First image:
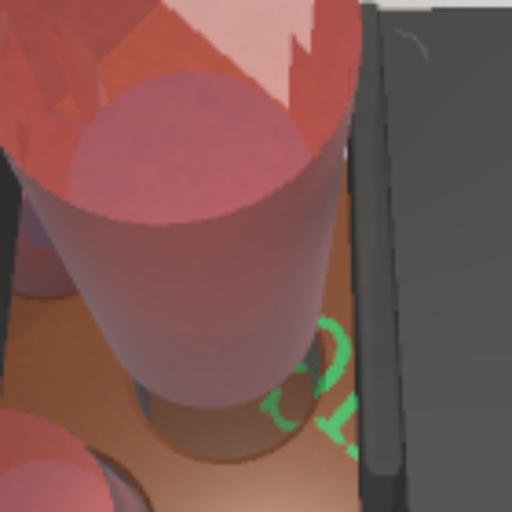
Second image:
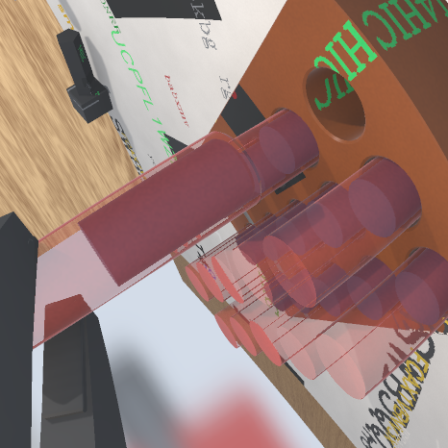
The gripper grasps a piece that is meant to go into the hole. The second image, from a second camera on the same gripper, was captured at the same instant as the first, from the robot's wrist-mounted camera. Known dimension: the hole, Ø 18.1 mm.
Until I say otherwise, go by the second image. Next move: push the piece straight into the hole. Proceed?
Yes. It's lined up and straight, so guide it straight in.
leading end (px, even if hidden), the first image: [210, 301]
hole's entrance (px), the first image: [224, 363]
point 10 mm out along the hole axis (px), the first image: [221, 345]
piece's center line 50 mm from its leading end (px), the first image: [175, 96]
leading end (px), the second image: [236, 166]
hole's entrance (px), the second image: [332, 105]
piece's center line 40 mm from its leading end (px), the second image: [67, 274]
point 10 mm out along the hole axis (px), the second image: [303, 123]
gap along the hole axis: 29.4 mm
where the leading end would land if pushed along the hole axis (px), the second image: [332, 106]
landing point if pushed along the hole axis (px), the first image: [222, 361]
